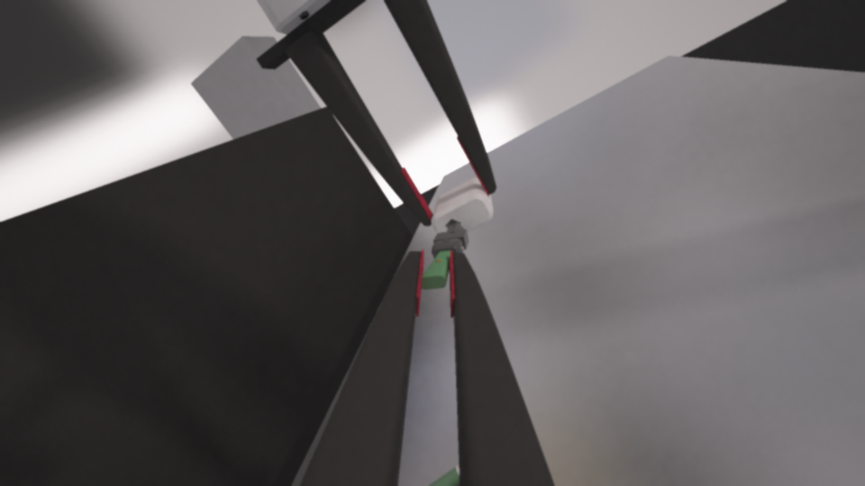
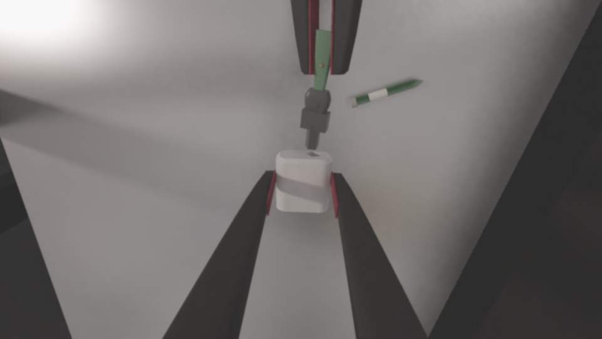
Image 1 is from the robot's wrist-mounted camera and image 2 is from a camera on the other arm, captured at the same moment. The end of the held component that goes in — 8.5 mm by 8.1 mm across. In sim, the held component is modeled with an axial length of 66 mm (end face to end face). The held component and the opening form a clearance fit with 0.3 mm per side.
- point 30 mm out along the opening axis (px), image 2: (316, 106)
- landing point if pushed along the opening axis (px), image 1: (456, 226)
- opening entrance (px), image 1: (453, 226)
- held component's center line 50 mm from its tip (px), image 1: (439, 266)
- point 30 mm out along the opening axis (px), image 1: (450, 248)
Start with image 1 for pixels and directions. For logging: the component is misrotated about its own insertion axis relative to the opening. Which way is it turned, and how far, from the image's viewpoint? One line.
clockwise 18 degrees
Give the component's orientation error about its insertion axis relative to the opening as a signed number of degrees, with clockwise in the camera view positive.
18°
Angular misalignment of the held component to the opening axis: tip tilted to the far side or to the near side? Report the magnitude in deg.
far side, 2°
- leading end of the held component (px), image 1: (456, 229)
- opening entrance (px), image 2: (314, 154)
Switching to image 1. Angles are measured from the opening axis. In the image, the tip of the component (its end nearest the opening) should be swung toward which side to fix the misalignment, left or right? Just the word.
left
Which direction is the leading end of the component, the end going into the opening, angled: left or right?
right
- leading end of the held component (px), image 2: (311, 147)
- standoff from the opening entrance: 4.1 mm
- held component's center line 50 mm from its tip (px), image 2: (322, 64)
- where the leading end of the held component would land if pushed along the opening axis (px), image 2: (311, 153)
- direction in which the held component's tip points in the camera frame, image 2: [-0.10, 0.85, 0.51]
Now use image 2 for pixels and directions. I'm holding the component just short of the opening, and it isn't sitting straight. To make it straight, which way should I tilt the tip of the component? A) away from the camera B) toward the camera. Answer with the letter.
B
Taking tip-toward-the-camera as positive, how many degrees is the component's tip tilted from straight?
-6 degrees
